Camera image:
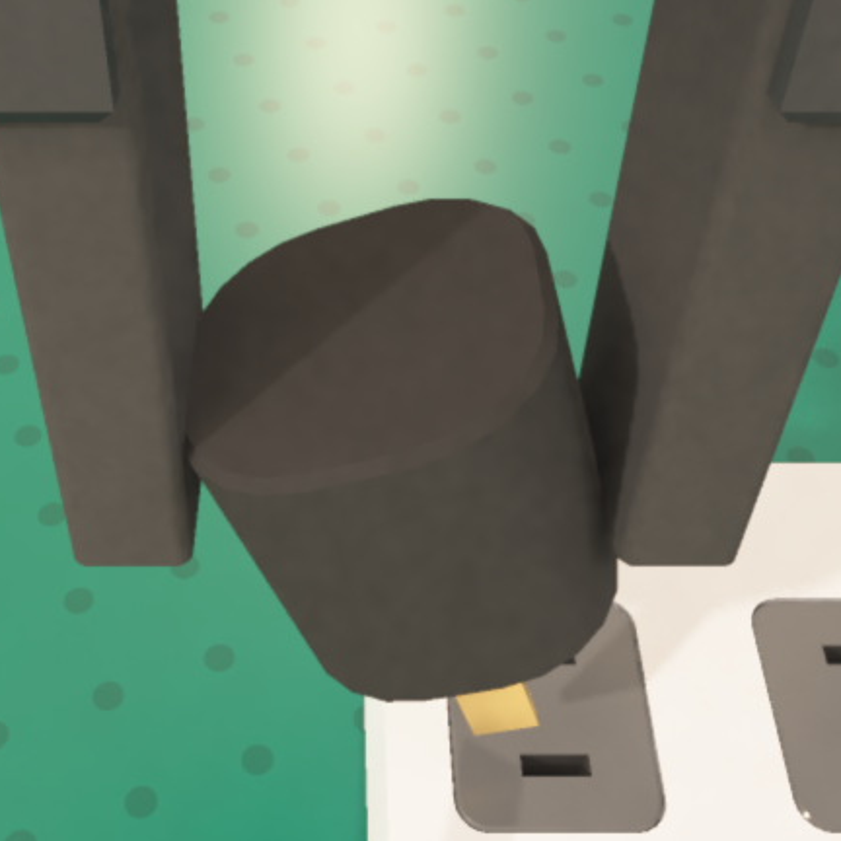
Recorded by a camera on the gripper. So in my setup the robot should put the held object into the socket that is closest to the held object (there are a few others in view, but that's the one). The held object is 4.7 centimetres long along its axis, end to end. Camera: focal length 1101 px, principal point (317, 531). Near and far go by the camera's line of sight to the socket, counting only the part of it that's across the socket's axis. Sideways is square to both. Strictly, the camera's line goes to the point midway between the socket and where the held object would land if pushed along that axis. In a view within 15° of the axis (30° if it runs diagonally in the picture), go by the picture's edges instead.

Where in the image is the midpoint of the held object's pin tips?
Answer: (501, 670)
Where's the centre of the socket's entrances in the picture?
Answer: (548, 708)
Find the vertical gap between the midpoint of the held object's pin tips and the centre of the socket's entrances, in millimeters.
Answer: 8
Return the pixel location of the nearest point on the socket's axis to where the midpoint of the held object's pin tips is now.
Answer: (562, 677)
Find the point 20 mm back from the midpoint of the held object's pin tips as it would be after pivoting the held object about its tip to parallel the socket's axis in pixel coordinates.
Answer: (533, 570)
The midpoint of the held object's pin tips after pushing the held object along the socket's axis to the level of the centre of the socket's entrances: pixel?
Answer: (490, 702)
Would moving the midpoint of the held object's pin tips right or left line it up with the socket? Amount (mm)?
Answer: 6 mm right
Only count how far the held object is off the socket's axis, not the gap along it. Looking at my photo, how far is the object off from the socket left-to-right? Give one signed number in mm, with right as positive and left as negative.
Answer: -6 mm
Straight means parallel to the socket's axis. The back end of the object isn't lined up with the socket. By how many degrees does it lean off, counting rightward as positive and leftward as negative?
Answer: -21°
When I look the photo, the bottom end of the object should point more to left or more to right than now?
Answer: left
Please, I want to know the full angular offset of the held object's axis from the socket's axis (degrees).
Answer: 21
